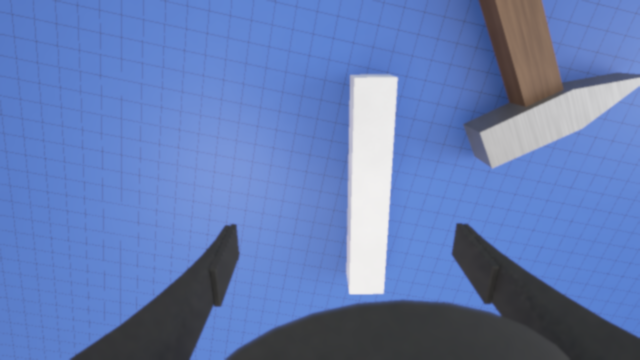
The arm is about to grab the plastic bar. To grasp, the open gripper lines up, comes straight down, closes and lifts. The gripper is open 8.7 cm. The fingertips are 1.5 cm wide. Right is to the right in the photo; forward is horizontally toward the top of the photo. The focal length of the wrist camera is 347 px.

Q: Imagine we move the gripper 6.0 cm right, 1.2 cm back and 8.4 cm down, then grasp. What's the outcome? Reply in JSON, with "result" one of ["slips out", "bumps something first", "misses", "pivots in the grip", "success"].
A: {"result": "bumps something first"}

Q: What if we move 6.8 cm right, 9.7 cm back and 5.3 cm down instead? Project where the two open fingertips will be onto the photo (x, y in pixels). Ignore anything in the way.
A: (372, 327) and (505, 326)

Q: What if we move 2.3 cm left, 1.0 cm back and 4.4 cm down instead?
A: (212, 214) and (376, 214)
